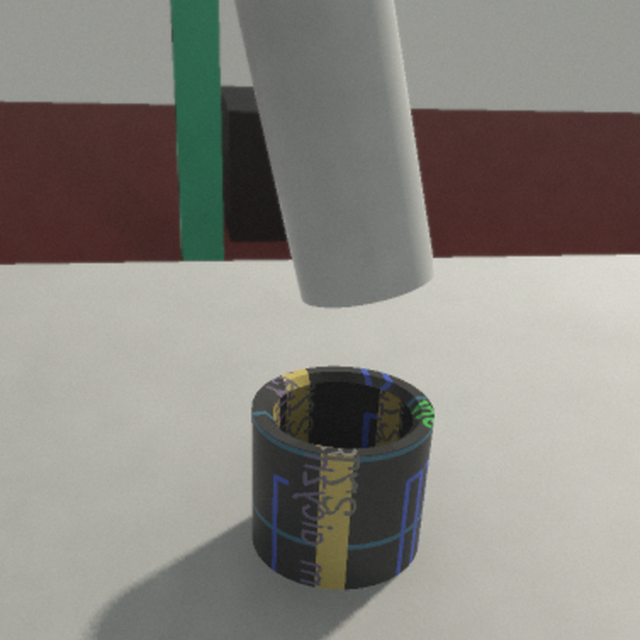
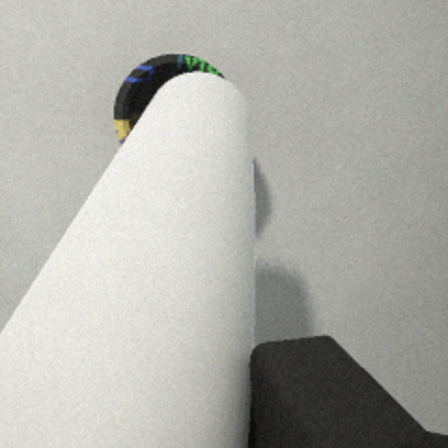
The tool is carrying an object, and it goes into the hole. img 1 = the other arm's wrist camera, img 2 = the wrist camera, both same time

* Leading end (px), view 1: x=367, y=283
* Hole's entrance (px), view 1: x=343, y=407
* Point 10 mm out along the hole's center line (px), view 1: x=345, y=370
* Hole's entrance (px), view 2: x=176, y=116
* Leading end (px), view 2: x=199, y=123
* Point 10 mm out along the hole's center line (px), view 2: x=178, y=119
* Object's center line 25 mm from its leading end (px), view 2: x=190, y=154
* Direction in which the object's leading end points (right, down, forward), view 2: [0.27, -0.45, 0.85]
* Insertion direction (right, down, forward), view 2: [0.09, -0.29, 0.95]
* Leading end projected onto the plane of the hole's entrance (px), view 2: x=188, y=111
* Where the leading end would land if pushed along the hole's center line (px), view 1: x=358, y=415

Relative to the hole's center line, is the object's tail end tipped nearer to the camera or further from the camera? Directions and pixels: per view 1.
Further

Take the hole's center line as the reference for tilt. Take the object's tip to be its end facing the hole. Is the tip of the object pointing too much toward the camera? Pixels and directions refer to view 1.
Yes

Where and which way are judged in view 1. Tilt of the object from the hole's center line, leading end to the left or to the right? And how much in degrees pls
15° right

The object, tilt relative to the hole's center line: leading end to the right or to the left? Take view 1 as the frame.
Right

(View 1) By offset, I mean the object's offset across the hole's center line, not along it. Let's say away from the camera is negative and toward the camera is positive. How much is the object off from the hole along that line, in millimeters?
+3 mm

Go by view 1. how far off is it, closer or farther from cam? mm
closer, 3 mm

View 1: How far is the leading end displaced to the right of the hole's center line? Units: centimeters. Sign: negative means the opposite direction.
0.4

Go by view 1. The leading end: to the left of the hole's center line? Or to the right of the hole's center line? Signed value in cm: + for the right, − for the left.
0.4

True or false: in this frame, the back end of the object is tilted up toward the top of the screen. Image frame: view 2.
False

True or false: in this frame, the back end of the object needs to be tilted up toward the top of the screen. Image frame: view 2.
True
